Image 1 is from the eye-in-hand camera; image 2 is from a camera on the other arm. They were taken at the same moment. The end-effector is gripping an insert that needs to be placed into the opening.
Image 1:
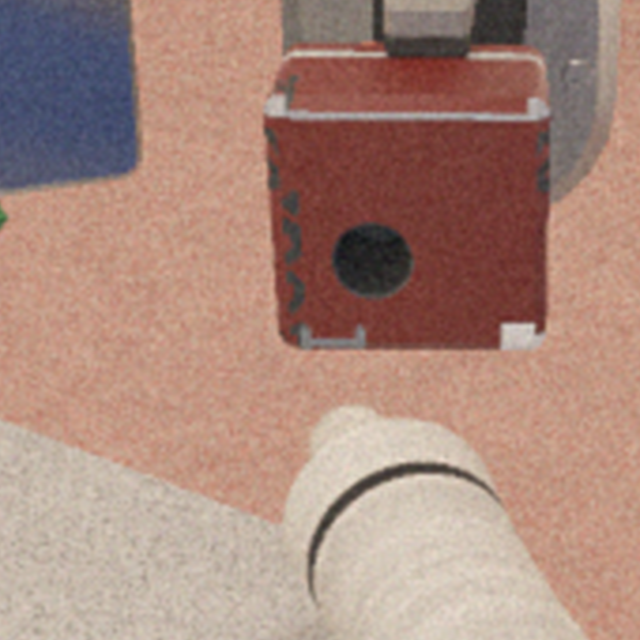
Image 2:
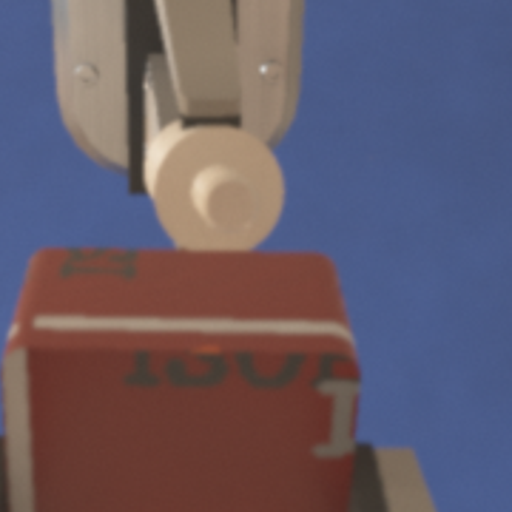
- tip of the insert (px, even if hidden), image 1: (347, 437)
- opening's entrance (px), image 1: (372, 261)
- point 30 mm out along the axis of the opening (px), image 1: (350, 401)
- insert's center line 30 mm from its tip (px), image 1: (444, 618)
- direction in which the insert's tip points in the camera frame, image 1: [-0.32, -0.44, 0.84]
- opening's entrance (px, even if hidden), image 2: (215, 345)
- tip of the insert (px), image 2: (231, 205)
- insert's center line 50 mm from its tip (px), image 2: (198, 171)
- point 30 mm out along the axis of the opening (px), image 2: (211, 213)
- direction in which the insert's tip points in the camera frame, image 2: [0.07, 0.23, -0.97]
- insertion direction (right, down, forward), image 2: [0.00, 0.49, -0.87]
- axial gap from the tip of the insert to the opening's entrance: 32.1 mm
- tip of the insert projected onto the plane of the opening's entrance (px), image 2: (240, 344)
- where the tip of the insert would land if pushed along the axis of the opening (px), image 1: (371, 282)
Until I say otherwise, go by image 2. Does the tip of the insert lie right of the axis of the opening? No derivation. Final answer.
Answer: yes
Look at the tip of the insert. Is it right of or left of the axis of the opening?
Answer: right
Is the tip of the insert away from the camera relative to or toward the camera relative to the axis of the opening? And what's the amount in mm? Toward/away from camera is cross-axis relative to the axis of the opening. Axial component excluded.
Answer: 0.0 mm
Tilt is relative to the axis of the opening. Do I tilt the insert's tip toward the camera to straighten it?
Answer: No.
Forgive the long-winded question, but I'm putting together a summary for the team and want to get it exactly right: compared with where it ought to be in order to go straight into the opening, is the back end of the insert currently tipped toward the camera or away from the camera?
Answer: Away
